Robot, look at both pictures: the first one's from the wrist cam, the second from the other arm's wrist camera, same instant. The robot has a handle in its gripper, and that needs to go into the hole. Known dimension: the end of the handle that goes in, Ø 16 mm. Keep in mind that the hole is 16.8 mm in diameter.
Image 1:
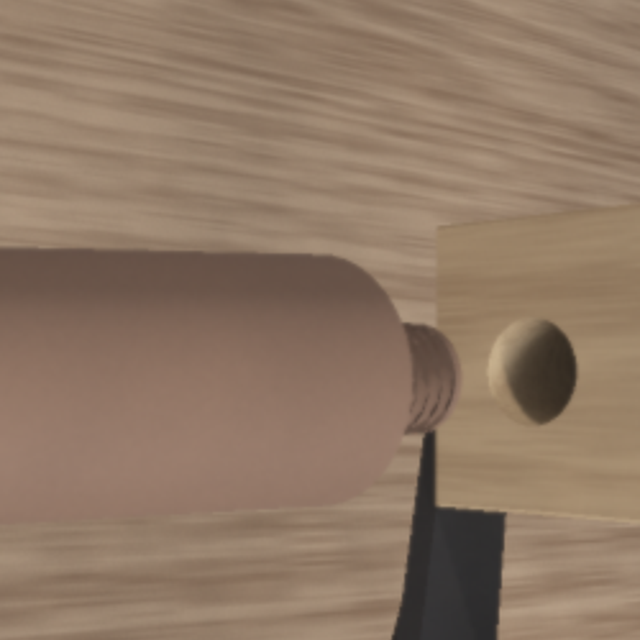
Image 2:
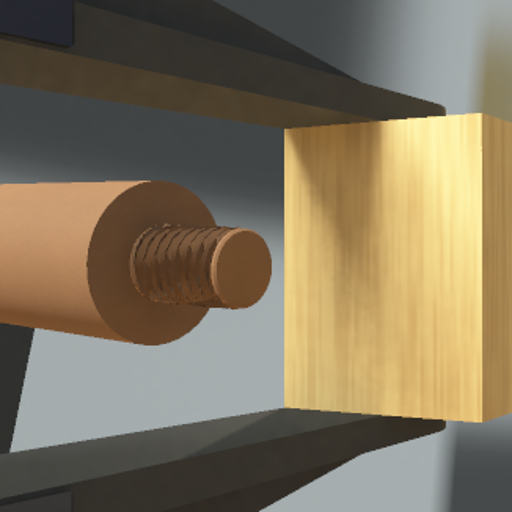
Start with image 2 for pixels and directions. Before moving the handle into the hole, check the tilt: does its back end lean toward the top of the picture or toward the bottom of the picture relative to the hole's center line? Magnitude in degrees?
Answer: Up, 3.1°
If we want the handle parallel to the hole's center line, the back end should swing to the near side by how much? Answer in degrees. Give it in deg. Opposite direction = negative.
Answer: -0.6
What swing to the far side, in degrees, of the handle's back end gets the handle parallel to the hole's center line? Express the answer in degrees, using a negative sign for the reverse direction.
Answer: +0.6
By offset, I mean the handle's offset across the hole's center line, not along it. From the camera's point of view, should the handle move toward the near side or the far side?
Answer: Toward the far side.
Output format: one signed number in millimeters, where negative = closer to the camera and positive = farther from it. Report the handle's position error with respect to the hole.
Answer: -1.0
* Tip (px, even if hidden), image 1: (419, 378)
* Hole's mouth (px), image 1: (531, 371)
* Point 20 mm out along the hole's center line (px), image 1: (444, 371)
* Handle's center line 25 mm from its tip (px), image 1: (296, 380)
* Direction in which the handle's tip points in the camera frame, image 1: [0.76, -0.03, 0.65]
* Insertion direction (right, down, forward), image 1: [0.79, -0.01, 0.61]
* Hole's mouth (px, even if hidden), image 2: (367, 279)
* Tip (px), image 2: (245, 268)
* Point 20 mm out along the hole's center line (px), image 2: (279, 278)
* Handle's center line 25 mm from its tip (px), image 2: (148, 262)
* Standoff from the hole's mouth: 0.0274 m
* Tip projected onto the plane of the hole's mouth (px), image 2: (363, 268)
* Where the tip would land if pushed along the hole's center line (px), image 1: (541, 378)
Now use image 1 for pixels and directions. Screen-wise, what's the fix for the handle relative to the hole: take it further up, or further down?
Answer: Take it further up on the screen.
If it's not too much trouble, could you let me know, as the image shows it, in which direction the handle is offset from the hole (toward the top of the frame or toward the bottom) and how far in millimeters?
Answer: Toward the bottom of the frame, 1.0 mm
